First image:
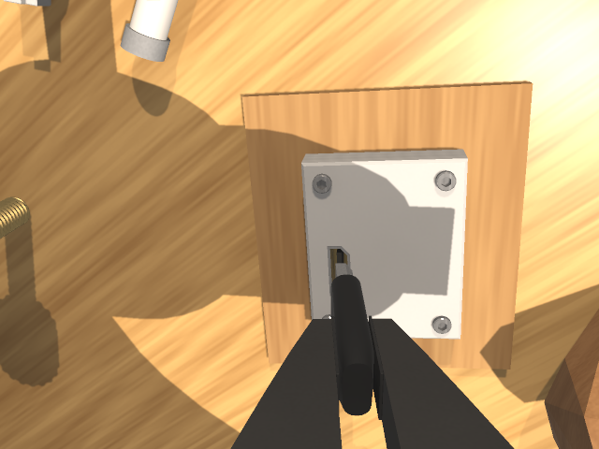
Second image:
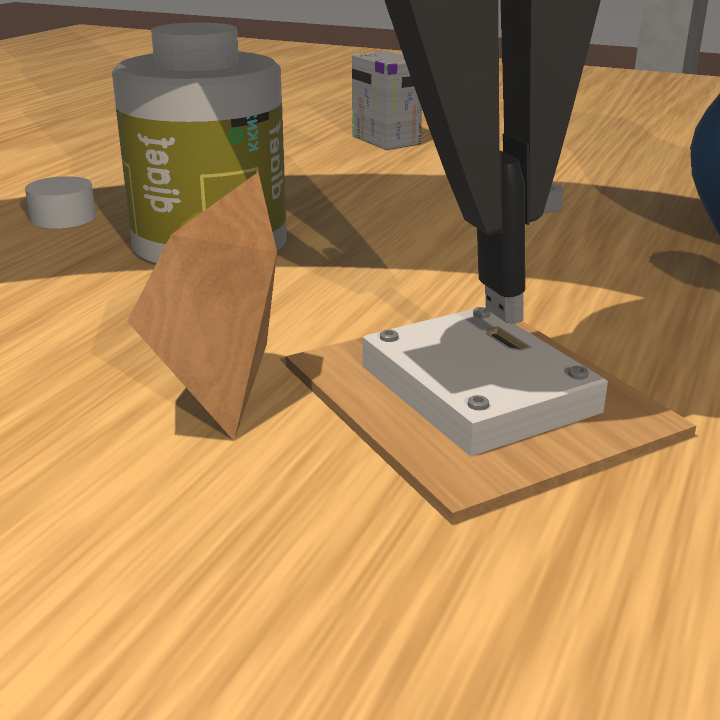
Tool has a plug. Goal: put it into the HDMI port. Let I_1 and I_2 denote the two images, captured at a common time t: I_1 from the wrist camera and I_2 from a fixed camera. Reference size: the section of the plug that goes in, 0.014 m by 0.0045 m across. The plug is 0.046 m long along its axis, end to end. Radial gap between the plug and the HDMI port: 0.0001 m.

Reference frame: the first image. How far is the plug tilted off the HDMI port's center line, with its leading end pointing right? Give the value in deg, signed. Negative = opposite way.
-7
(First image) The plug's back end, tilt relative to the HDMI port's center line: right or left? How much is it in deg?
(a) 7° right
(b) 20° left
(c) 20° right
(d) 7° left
a
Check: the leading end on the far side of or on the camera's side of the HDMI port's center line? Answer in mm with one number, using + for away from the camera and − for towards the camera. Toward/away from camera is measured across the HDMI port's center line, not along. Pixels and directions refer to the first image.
0.3
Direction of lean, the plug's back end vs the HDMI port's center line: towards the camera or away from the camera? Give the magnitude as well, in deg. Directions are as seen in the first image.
towards, 2°
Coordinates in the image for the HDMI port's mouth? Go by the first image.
[339, 271]
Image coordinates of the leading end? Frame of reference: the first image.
[343, 286]
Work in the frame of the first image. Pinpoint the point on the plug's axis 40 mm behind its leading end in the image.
[355, 372]
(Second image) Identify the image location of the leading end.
[502, 313]
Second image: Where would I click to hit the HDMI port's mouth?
[505, 338]
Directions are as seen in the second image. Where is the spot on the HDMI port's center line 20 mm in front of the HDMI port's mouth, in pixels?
[511, 273]
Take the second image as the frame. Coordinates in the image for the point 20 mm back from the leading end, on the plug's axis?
[500, 249]
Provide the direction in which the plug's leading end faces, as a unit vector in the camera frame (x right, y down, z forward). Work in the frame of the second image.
[0.10, 0.84, 0.53]
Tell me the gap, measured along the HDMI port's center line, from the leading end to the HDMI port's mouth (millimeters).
8.1 mm
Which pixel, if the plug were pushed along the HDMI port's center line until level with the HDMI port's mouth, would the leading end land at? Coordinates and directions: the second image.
[500, 339]
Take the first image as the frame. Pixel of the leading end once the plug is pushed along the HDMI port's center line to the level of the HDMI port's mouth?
[345, 273]
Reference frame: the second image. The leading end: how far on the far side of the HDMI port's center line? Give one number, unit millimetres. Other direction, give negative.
-0.6
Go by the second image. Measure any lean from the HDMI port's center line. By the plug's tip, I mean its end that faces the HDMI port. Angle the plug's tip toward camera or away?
toward
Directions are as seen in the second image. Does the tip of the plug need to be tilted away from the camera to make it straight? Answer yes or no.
no
